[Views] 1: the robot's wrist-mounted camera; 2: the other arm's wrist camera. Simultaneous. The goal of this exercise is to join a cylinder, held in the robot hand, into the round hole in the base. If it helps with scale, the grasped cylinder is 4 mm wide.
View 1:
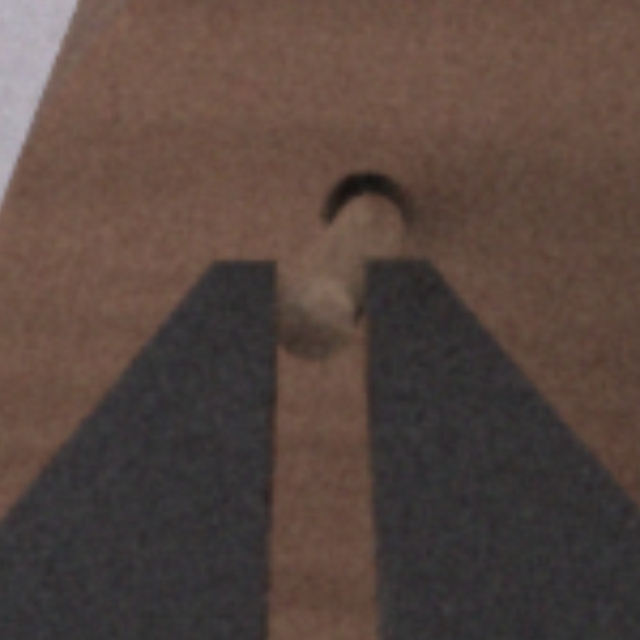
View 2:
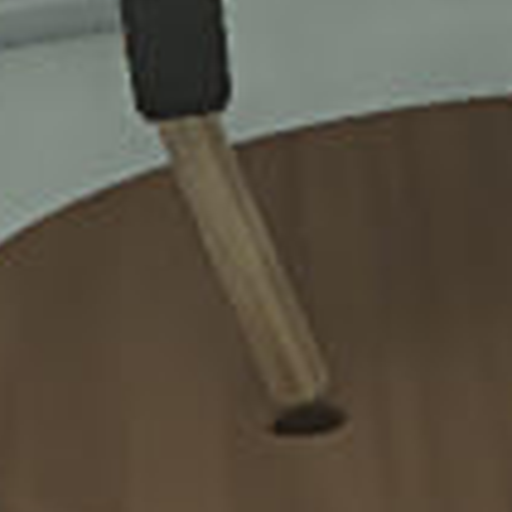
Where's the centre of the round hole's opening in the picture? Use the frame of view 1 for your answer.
(367, 213)
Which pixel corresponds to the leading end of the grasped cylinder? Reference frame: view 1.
(370, 227)
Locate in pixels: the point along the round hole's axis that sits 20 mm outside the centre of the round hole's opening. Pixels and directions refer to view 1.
(377, 364)
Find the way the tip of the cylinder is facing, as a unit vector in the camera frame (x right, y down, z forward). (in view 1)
[0.09, -0.02, 1.00]
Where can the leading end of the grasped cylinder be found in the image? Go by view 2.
(301, 387)
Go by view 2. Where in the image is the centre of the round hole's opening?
(307, 420)
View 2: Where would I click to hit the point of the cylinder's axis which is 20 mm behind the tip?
(195, 142)
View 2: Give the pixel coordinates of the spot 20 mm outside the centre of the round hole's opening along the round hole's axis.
(275, 144)
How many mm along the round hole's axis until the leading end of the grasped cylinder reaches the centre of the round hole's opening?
2 mm
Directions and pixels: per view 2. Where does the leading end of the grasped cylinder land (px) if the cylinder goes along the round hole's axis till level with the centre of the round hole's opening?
(305, 419)
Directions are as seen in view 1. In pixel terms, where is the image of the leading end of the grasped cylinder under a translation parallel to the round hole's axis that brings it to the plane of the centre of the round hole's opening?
(369, 211)
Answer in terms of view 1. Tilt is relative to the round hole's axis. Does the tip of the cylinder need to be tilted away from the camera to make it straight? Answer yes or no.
no
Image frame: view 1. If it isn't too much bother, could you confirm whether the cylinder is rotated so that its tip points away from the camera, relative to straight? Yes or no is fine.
Yes
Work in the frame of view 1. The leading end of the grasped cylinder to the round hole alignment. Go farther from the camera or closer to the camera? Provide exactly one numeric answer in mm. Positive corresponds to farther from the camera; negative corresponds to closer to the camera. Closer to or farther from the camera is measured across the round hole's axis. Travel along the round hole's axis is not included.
0
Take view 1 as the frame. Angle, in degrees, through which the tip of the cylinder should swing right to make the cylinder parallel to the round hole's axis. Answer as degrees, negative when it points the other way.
-6
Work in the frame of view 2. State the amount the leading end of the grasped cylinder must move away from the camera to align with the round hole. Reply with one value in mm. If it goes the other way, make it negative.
0
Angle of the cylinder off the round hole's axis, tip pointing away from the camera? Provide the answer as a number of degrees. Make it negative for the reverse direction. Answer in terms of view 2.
8
